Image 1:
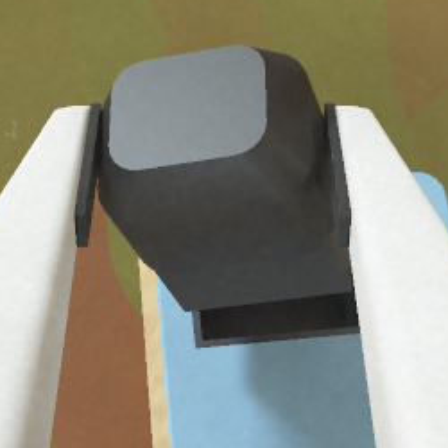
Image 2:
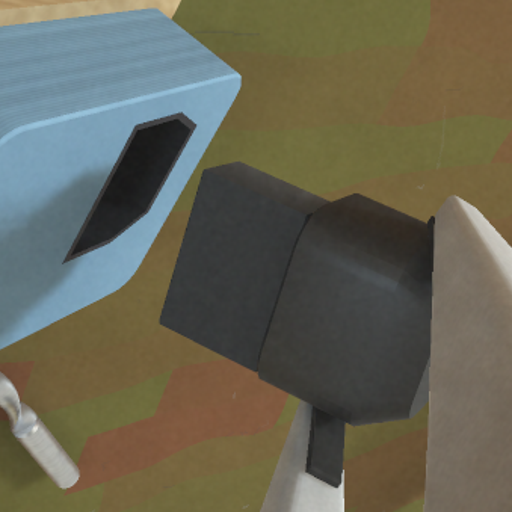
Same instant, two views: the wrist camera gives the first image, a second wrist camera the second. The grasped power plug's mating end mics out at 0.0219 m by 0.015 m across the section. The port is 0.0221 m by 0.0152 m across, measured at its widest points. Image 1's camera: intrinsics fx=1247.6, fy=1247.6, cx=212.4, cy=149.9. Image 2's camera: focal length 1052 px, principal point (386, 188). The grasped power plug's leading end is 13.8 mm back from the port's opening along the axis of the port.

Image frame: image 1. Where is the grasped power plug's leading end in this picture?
(265, 250)
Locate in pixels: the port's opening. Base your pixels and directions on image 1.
(275, 284)
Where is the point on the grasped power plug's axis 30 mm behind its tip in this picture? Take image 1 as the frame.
(200, 131)
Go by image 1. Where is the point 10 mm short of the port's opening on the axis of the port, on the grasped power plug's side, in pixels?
(278, 250)
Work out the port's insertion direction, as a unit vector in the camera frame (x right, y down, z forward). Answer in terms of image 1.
[0.00, 0.55, 0.84]
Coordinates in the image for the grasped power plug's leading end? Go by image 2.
(209, 236)
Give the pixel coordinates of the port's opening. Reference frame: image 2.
(136, 182)
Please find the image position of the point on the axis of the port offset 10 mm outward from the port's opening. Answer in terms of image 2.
(189, 227)
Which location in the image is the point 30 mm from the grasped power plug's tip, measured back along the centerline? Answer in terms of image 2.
(407, 330)
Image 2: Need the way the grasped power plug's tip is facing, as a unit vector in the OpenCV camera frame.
[-0.88, -0.38, 0.28]
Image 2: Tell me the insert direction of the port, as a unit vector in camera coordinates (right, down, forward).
[-0.77, -0.61, 0.18]
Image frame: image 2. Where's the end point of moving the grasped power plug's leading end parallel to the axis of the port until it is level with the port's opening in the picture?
(134, 174)
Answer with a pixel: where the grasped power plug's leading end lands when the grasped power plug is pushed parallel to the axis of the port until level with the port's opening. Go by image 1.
(262, 297)
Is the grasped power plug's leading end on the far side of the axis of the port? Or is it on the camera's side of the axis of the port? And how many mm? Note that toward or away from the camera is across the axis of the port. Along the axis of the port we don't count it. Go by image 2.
camera's side, 3 mm
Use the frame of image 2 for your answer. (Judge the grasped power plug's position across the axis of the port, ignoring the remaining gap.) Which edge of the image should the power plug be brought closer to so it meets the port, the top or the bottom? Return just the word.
bottom
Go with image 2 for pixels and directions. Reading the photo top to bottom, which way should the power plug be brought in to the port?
Toward the bottom
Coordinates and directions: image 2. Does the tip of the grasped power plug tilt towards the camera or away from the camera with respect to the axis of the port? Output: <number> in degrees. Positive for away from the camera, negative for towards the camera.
9
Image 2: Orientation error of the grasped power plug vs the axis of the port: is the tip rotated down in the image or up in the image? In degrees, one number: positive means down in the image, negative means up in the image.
14
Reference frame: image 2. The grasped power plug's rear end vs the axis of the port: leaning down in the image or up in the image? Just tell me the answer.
up
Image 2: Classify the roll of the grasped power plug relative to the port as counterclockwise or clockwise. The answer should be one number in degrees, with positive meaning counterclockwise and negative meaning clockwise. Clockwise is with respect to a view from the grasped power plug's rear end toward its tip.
-6
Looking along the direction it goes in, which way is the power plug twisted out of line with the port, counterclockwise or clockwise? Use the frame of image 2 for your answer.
It's twisted 6° clockwise out of line.
